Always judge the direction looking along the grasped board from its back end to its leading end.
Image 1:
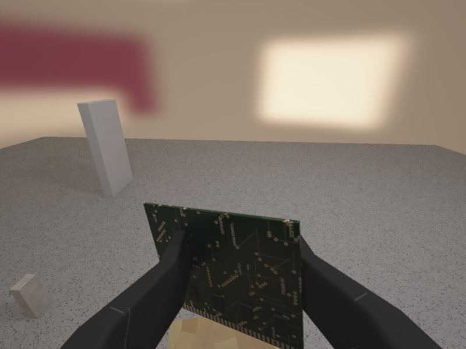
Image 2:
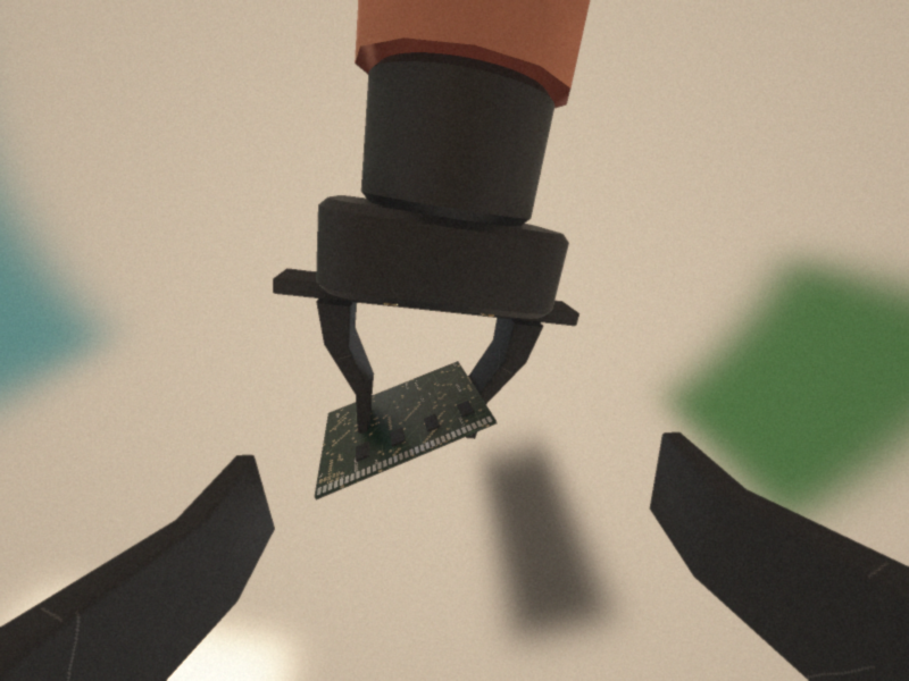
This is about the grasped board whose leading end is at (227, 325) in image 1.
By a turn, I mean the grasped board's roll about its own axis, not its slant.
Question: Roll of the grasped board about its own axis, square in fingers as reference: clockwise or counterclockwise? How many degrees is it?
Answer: 27 degrees clockwise

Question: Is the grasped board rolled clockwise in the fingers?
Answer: Yes
